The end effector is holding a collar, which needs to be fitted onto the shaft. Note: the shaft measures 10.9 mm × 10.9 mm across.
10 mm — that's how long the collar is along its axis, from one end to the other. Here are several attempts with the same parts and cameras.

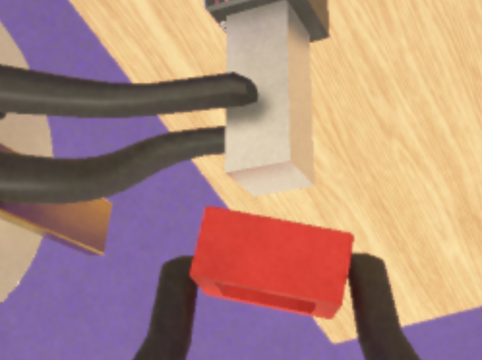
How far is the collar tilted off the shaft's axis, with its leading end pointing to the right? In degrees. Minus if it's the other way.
12.0
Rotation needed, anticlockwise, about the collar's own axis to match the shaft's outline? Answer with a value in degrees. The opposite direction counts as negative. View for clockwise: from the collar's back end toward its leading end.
22.6
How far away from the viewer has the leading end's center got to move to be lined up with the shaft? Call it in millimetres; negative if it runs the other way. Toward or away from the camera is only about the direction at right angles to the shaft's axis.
-2
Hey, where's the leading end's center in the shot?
[279, 235]
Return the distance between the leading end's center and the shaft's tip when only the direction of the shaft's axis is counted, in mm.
9

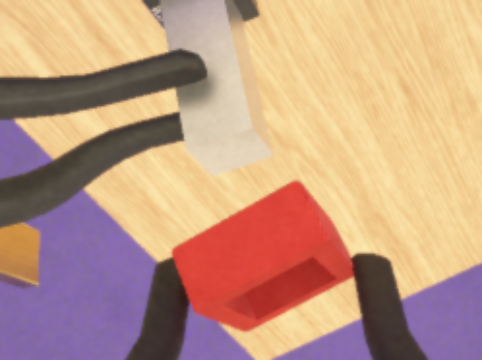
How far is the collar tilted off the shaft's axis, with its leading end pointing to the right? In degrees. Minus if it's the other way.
-11.4
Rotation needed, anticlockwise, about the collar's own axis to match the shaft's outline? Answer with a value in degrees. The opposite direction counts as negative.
-1.4
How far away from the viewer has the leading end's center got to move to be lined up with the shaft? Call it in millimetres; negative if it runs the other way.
-5
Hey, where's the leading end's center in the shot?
[256, 234]
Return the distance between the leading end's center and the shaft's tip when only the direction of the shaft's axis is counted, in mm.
12

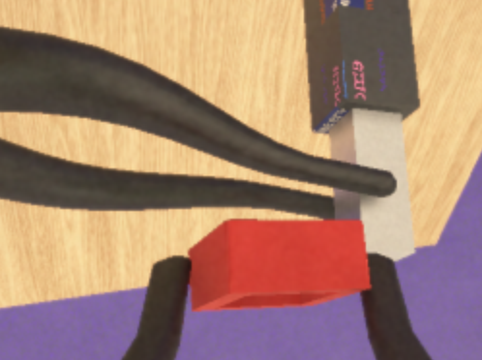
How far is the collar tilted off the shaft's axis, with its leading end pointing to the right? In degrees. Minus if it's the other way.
-1.8
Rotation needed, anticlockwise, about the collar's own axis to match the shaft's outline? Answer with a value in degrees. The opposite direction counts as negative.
0.9
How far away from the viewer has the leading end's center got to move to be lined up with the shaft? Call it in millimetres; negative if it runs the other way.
27
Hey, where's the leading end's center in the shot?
[270, 235]
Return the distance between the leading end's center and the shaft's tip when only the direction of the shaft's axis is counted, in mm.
1

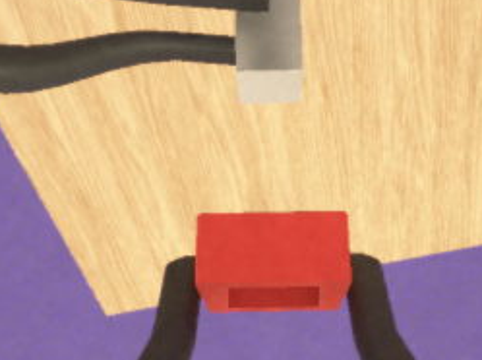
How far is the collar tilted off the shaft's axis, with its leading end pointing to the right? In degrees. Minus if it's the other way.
0.0
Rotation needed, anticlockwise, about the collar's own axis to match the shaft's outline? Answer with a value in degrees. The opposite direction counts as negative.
0.0
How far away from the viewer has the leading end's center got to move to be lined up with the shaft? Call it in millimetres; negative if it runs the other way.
0
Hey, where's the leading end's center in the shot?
[272, 233]
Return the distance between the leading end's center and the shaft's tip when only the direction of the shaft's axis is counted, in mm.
26

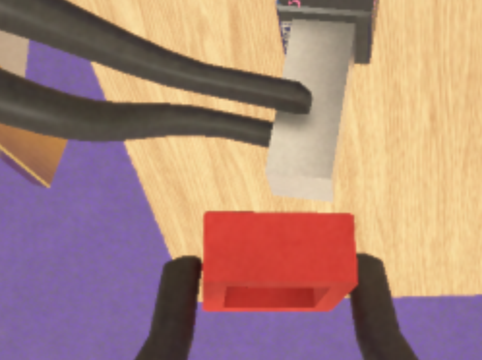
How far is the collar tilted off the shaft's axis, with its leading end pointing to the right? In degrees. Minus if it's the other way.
-10.4
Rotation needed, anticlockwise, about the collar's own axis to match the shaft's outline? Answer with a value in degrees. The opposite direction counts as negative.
12.3
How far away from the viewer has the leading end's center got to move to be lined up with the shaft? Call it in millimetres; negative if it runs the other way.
4
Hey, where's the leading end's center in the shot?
[272, 233]
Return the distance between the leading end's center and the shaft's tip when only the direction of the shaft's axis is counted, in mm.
10
